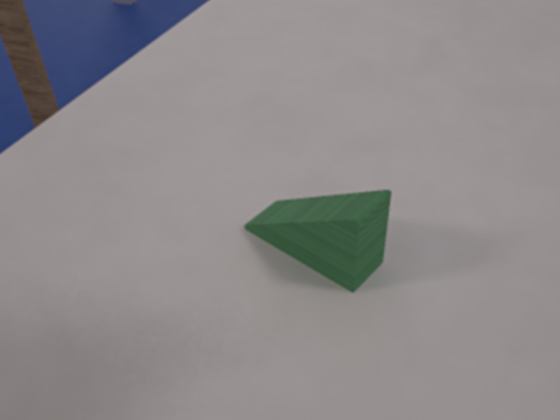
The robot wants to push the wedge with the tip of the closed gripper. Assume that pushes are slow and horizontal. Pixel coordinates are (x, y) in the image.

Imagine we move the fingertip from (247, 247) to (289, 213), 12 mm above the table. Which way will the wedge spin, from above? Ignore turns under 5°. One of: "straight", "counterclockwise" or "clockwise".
clockwise
